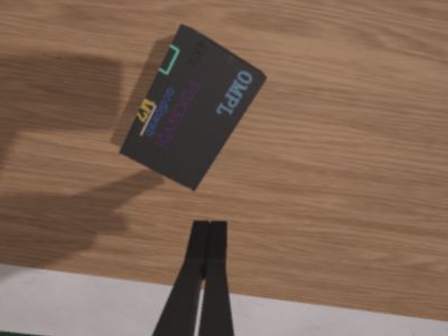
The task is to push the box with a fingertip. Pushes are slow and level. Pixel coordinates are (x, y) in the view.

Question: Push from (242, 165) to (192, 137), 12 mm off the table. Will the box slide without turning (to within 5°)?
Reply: No.
